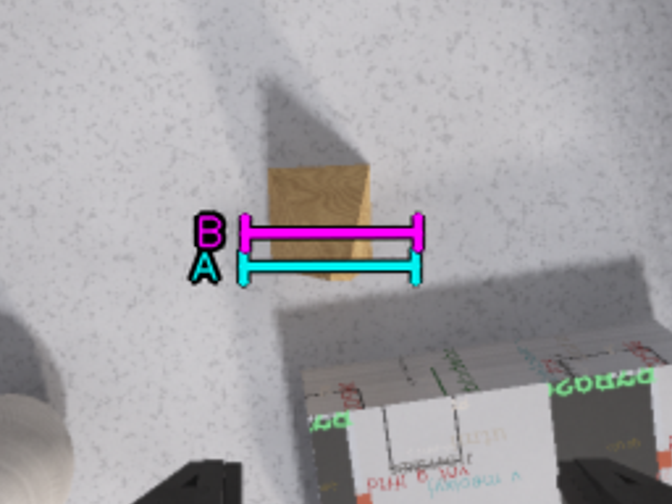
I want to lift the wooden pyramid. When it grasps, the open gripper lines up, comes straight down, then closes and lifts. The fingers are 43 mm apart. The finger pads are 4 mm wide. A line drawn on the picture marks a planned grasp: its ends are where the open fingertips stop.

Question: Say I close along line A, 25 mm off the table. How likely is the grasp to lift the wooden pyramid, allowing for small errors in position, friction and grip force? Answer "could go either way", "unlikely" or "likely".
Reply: likely
